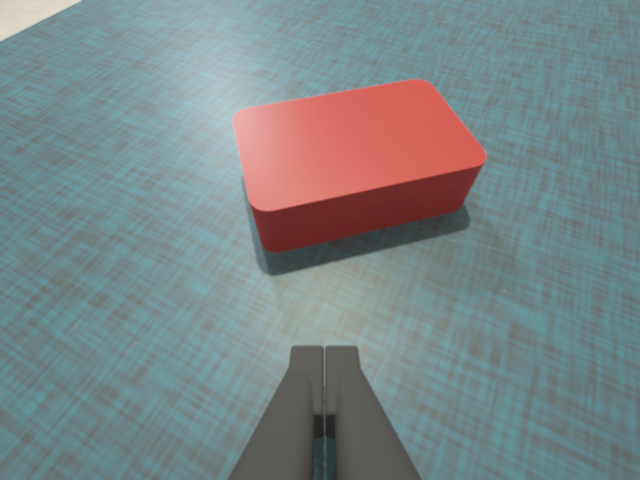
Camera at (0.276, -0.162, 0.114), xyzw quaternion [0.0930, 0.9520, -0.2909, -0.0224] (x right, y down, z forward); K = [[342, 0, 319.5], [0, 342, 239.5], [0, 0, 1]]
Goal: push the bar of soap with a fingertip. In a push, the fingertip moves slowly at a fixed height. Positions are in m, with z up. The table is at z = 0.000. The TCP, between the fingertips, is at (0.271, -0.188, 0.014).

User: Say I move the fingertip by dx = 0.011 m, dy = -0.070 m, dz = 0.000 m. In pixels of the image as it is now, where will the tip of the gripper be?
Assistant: (261, 184)

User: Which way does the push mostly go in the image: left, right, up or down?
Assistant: up

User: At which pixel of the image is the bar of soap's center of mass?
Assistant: (350, 159)

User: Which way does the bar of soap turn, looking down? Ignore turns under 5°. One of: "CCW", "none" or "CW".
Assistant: CW
